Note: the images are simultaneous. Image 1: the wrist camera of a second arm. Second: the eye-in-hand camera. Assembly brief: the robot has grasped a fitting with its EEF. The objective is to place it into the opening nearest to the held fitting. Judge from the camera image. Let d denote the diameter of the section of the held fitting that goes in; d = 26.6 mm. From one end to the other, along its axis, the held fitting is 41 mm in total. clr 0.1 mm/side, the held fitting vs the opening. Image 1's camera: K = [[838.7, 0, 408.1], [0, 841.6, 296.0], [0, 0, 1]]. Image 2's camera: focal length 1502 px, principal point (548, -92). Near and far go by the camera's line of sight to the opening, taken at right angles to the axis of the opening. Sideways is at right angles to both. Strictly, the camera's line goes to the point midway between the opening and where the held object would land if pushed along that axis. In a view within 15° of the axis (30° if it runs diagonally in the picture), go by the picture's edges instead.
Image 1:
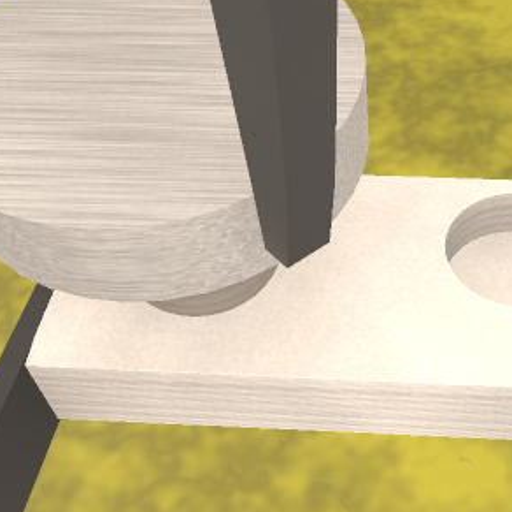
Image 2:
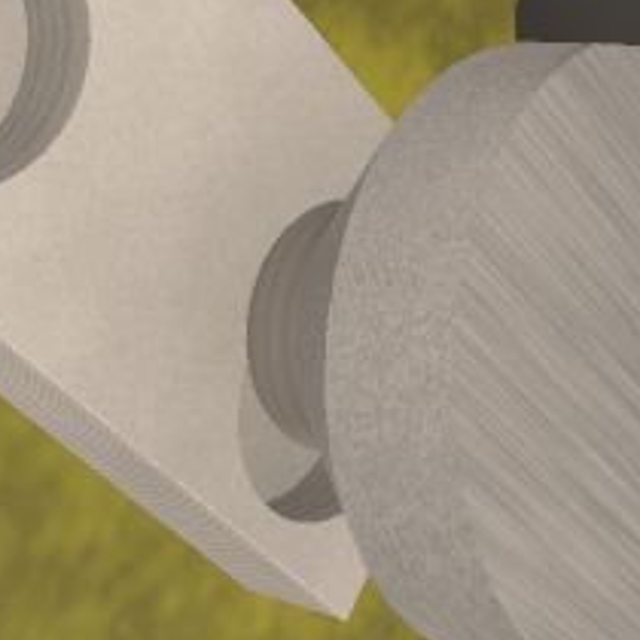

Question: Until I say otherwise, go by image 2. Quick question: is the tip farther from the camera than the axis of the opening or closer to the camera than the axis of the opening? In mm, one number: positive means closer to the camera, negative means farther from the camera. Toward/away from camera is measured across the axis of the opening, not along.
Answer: +3.0
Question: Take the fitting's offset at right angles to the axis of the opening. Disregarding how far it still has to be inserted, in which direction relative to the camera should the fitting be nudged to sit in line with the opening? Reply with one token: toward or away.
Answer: away
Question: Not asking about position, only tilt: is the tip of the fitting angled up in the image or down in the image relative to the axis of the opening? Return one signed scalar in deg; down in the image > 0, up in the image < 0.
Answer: +3
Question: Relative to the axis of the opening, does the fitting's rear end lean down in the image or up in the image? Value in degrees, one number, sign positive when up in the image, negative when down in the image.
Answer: +3
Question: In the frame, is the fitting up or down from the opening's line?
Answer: It's up from the line in the frame.
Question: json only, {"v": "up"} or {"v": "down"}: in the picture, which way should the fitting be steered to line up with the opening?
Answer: {"v": "down"}
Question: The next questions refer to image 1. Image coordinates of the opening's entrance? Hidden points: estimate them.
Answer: (180, 234)
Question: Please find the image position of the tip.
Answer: (205, 256)
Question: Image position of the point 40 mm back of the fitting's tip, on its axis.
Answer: (148, 66)
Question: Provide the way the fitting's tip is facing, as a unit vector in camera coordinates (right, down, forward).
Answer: [-0.01, 0.59, 0.81]
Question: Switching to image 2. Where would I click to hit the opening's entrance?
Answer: (330, 393)
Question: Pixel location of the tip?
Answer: (331, 322)
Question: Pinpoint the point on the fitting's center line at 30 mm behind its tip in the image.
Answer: (554, 338)
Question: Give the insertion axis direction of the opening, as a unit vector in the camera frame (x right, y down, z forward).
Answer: [-0.80, 0.05, 0.59]
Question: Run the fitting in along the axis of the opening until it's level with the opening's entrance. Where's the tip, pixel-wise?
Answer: (325, 321)
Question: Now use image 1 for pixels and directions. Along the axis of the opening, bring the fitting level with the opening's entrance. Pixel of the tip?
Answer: (206, 259)
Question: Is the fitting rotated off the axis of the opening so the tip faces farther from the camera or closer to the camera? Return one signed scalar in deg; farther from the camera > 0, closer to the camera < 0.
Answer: +3
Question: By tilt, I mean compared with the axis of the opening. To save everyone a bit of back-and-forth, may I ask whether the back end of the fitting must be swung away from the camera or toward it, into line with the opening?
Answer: Away
